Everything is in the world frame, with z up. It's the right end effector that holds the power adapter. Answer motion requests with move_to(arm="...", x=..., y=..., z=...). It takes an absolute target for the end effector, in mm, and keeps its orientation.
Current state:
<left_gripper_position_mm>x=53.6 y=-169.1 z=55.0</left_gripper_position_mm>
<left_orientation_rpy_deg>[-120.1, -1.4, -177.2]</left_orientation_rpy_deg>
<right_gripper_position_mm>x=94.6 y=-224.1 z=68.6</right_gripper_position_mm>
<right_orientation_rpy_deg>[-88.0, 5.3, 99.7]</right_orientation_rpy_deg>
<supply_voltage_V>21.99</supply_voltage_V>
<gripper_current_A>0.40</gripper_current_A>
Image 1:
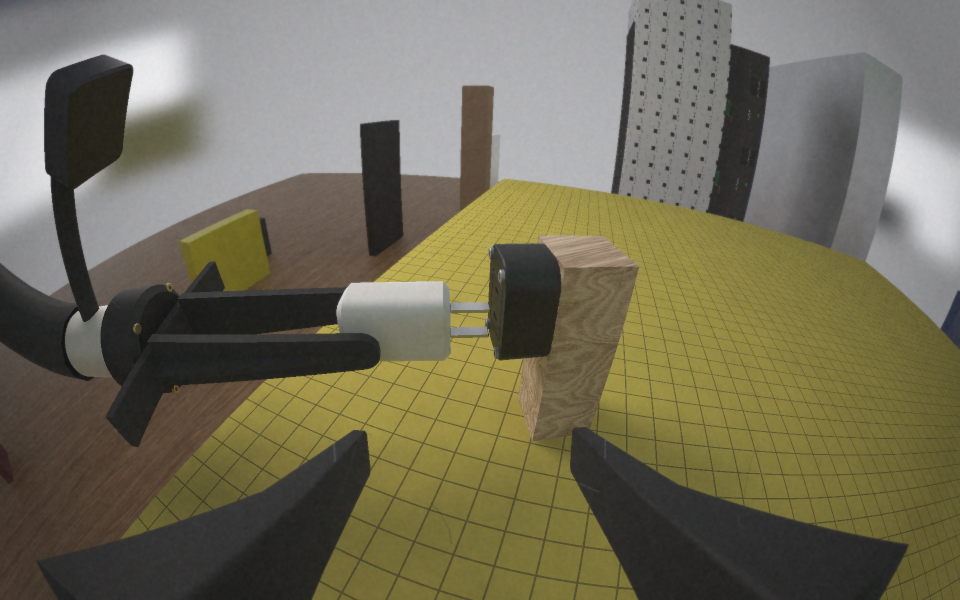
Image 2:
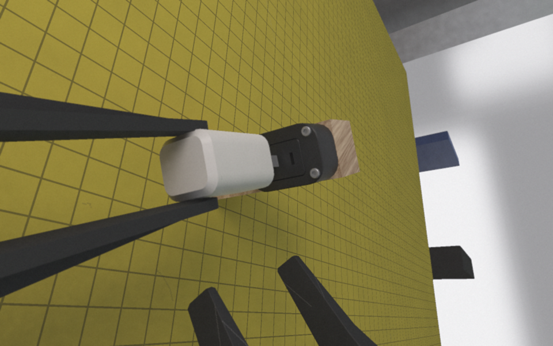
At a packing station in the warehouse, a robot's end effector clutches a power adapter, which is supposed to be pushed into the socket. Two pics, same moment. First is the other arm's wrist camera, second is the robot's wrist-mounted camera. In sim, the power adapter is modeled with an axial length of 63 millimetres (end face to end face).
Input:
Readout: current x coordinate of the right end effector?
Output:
94.6

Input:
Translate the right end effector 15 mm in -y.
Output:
move_to(arm="right", x=94.6, y=-239.1, z=68.6)
